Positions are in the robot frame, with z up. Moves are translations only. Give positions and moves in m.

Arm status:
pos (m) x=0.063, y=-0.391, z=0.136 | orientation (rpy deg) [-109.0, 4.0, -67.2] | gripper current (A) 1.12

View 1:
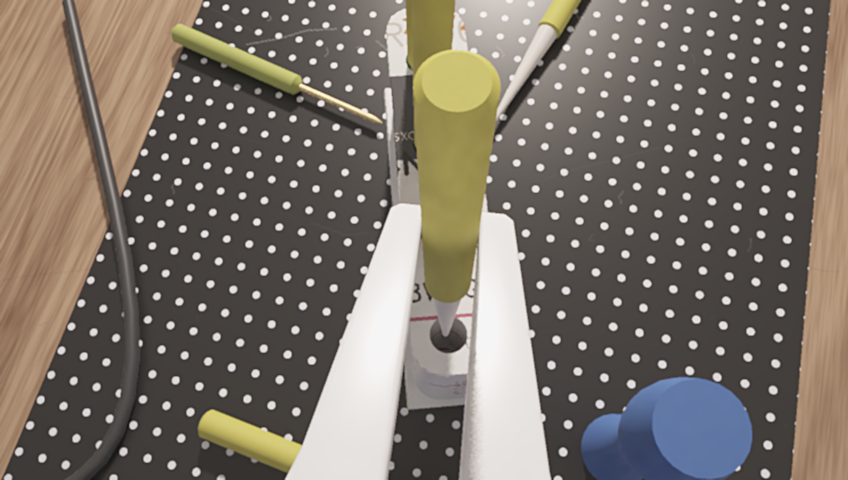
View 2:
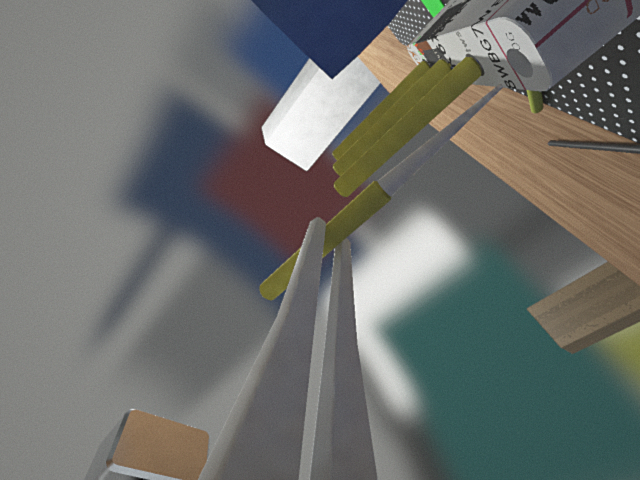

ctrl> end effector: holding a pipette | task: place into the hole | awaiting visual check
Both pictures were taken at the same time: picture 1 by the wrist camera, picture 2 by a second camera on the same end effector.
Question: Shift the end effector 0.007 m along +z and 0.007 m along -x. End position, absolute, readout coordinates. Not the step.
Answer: x=0.056, y=-0.391, z=0.143
